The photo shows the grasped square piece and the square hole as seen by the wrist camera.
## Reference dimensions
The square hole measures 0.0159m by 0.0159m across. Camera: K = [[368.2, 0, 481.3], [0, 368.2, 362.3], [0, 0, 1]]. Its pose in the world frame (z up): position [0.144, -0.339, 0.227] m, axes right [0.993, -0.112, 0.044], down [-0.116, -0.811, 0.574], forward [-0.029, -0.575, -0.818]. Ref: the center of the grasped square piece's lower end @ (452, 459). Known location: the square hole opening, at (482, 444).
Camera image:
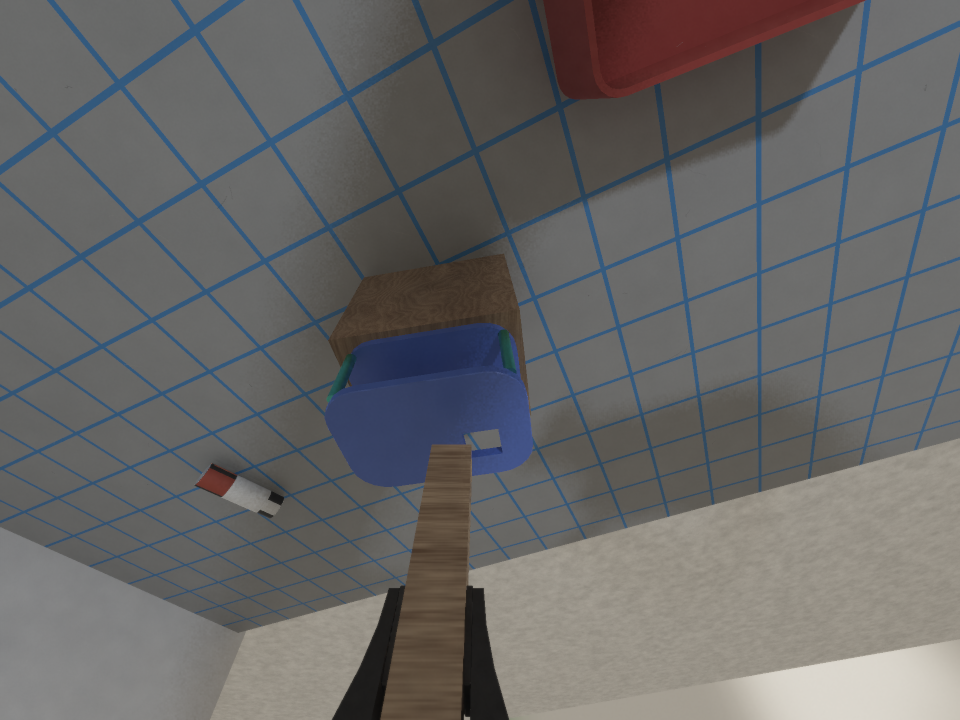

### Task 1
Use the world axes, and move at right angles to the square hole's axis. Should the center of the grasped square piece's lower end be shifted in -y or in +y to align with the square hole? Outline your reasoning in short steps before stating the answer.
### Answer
Move right ≈ 12.4 mm, along [0.99, -0.12, 0.00]
Move away from the camera ≈ 12.6 mm, along [-0.12, -0.99, 0.00]
y: 12.4 × -0.12 + 12.6 × -0.99 = -14.0 mm
Final answer: -y
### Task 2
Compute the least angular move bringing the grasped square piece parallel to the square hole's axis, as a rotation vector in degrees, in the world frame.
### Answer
[9, 2, 0]
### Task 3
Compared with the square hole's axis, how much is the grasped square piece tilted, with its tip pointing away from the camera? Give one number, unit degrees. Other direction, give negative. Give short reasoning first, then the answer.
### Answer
If it were straight, the grasped square piece would be seen about 50° from end-on
It's seen about 42° from end-on
Its rear end leans 50 - 42 = 8° towards the camera, so its tip points away from the camera
Final answer: 8
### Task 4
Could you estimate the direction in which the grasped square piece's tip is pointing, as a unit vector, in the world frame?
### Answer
[0.03, -0.15, -0.99]
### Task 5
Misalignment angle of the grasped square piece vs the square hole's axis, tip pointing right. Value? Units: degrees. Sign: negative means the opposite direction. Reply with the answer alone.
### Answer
3
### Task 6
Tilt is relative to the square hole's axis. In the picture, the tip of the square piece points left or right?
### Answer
right
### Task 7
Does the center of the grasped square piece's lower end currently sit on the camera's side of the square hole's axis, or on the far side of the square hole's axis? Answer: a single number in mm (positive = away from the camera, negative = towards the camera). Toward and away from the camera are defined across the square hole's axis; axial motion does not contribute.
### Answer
-12.6
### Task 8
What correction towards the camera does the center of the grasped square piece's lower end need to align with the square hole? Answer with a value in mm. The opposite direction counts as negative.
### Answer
-12.6
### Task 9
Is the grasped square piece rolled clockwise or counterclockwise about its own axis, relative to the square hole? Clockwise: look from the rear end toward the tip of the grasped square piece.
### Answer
clockwise
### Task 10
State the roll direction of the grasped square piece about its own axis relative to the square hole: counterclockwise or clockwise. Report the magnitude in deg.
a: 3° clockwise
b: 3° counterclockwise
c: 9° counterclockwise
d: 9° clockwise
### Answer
d
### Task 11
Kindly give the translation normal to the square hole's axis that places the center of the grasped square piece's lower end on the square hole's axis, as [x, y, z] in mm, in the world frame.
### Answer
[10.8, -14.0, 0.0]
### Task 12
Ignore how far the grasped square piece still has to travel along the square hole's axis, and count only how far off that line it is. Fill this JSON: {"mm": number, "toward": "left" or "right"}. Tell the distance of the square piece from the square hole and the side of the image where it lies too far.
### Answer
{"mm": 12.4, "toward": "left"}
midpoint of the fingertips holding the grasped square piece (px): (438, 602)
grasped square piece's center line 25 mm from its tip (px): (446, 513)
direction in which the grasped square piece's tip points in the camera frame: [0.00, -0.45, 0.89]
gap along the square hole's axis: 18.7 mm
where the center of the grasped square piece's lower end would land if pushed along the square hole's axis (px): (453, 423)
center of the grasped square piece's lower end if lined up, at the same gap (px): (484, 479)
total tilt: 9°
